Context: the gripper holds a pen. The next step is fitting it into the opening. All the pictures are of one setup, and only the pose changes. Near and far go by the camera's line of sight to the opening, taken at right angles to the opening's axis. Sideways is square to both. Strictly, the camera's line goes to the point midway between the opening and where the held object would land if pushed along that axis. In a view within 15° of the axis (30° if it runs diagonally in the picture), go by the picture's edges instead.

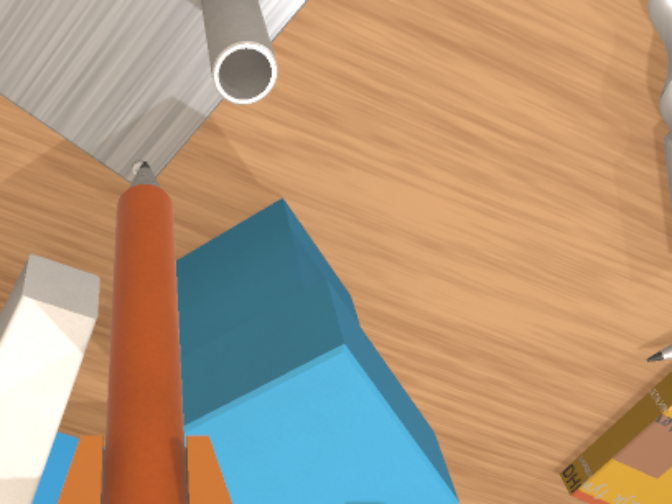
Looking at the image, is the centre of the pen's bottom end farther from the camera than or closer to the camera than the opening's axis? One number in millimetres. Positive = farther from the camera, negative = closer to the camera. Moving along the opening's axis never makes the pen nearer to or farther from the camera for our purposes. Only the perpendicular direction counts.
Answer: 9
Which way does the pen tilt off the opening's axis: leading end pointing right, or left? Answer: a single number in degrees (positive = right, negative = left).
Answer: 0
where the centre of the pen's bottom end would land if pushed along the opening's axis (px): (144, 128)

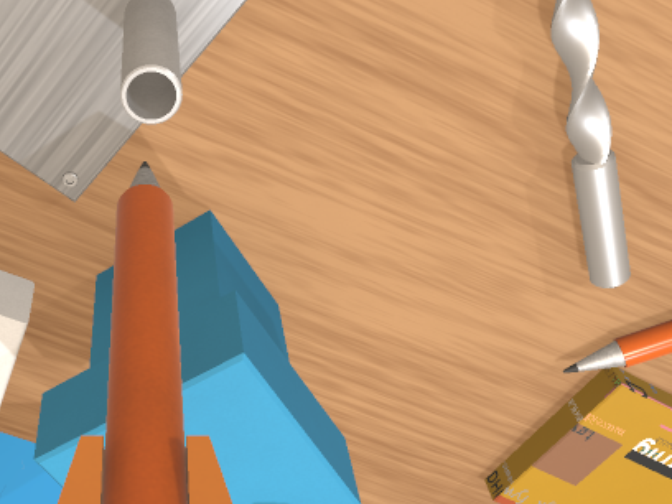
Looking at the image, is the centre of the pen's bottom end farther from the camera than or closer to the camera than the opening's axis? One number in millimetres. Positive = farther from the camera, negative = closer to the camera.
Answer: 4
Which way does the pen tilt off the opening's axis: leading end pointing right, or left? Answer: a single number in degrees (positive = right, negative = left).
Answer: 0
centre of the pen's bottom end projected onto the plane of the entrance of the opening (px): (144, 113)

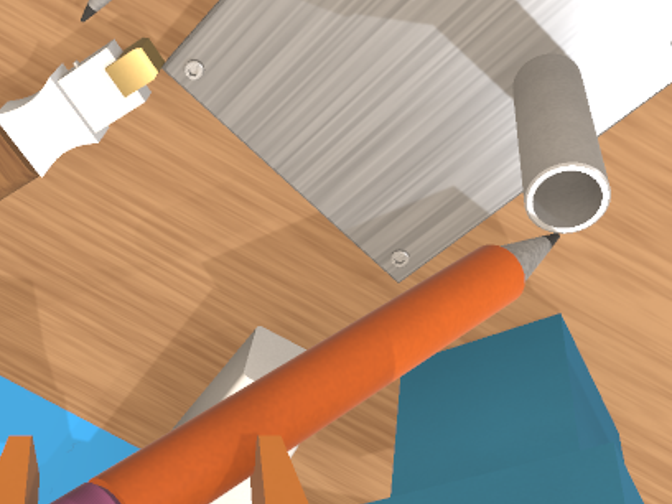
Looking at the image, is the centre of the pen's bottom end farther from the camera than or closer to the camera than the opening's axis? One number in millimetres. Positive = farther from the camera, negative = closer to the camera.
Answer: 6
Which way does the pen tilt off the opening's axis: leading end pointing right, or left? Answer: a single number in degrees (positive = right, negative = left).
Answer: 32
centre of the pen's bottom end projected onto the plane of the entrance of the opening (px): (557, 234)
